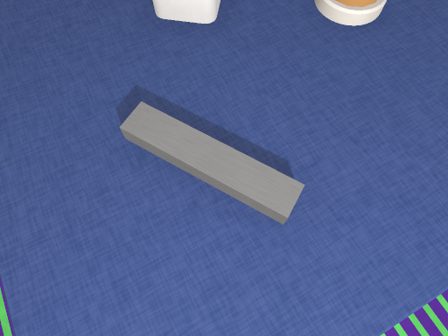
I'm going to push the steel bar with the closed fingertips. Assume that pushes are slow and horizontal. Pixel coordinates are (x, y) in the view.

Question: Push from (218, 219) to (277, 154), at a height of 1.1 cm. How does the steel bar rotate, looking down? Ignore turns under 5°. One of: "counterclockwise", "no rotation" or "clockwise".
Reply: counterclockwise
